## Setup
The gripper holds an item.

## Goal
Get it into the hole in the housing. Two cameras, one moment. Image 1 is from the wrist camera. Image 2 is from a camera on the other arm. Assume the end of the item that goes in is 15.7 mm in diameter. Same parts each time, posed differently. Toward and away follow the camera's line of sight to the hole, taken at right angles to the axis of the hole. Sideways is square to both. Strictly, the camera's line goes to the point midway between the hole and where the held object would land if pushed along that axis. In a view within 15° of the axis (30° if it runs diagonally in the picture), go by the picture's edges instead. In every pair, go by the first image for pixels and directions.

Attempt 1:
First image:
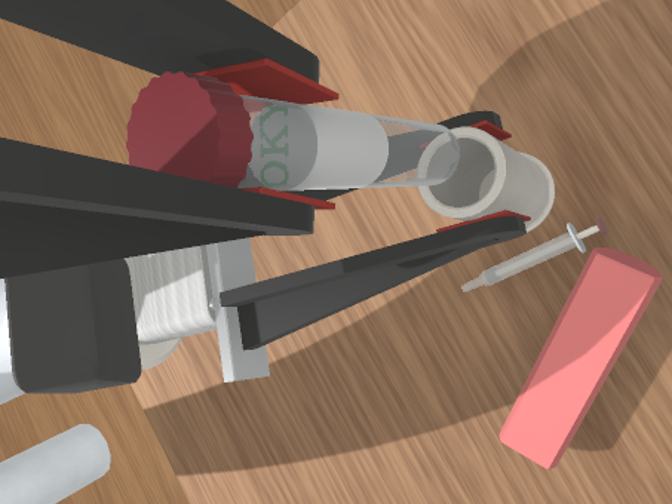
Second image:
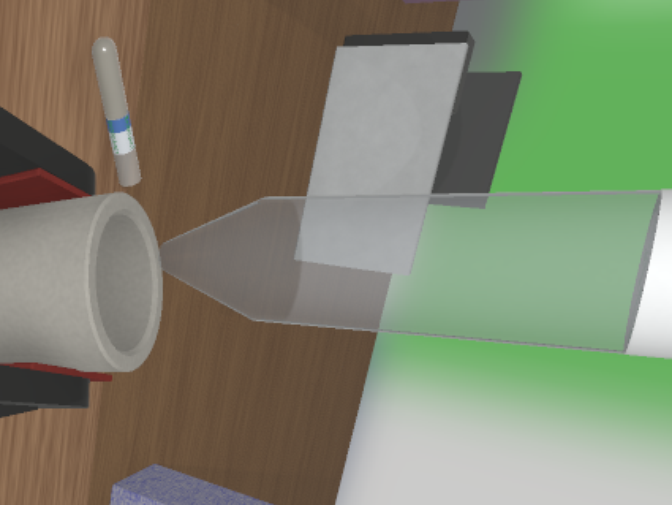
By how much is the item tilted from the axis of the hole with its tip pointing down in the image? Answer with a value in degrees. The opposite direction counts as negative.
-8
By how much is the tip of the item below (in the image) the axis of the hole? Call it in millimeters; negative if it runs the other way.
-3.2

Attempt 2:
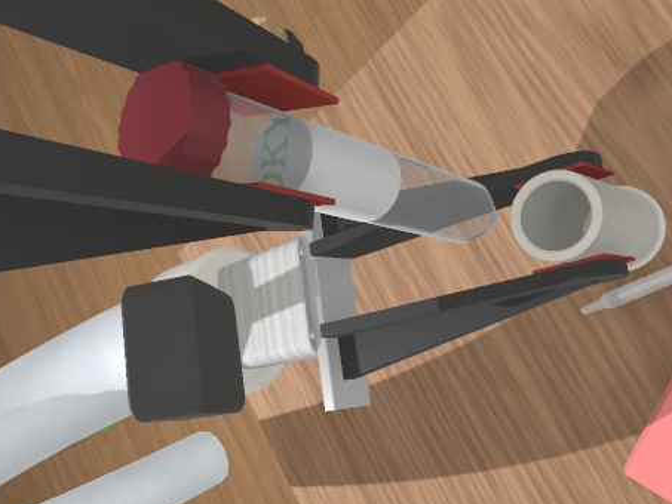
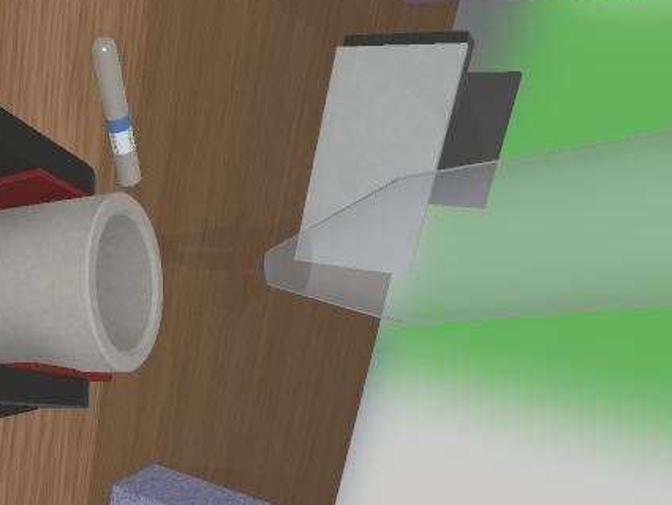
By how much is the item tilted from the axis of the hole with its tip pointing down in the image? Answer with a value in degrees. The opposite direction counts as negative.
3
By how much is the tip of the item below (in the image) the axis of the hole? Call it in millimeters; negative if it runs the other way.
4.3

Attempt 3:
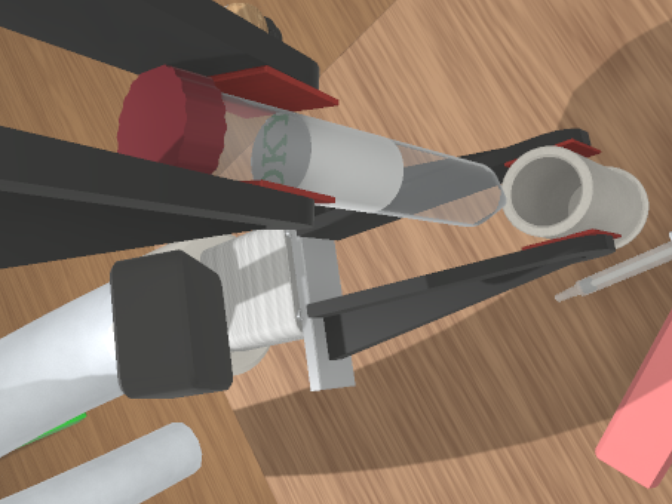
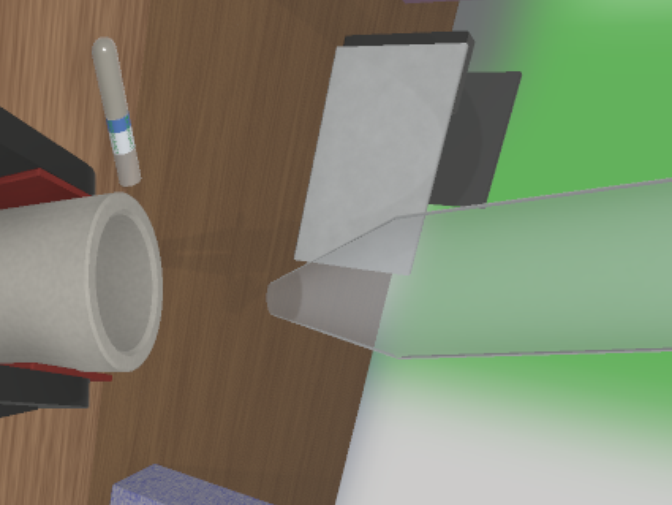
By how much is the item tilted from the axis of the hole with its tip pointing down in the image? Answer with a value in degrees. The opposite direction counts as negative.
-1
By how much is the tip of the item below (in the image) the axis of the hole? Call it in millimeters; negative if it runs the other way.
5.7

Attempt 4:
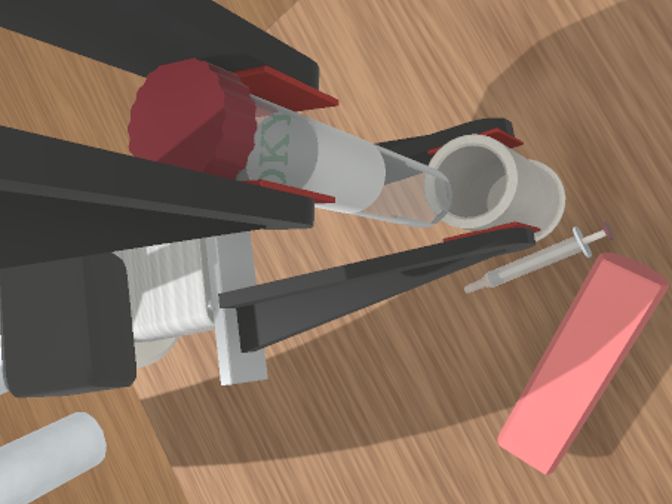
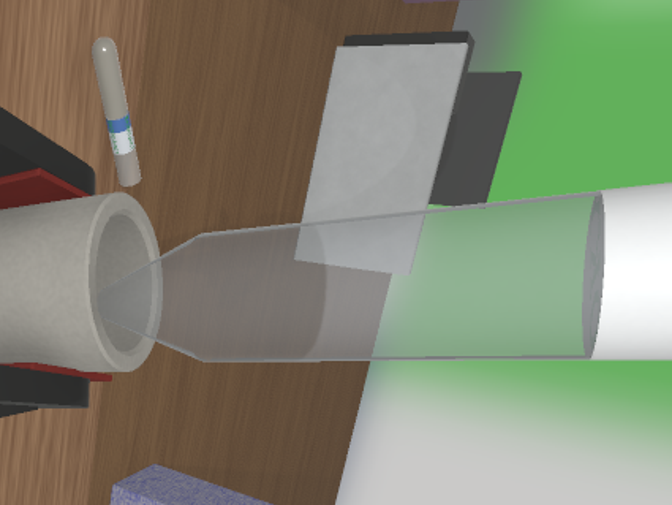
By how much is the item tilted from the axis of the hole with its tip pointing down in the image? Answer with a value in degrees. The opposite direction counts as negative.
0
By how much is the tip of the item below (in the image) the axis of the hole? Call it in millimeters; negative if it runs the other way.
7.9

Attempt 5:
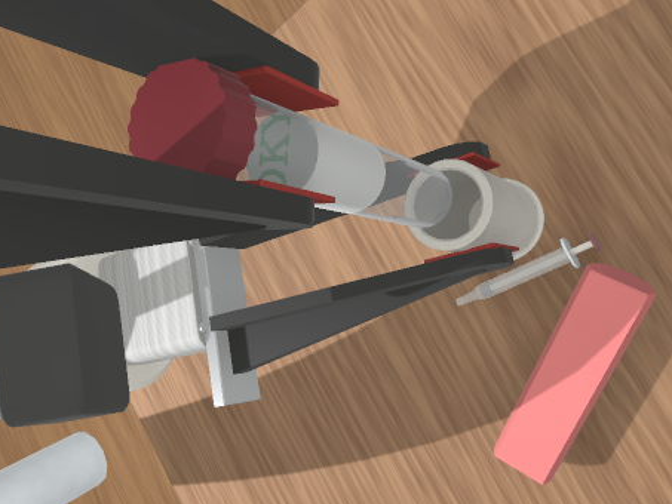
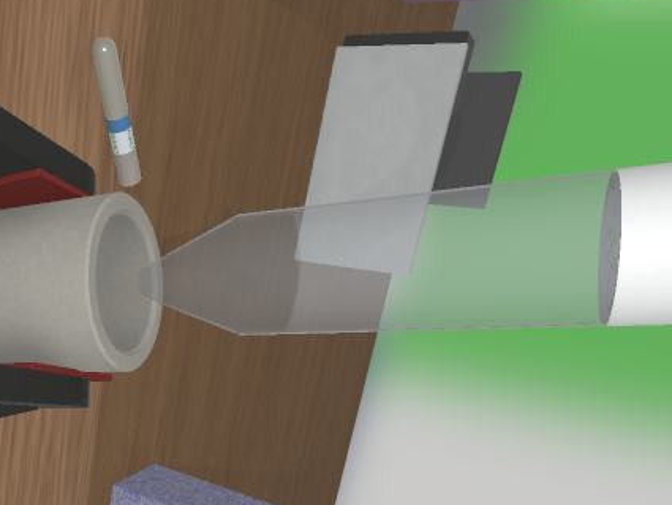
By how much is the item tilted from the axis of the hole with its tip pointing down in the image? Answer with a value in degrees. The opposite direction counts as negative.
0
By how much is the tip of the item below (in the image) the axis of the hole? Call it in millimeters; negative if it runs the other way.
0.0
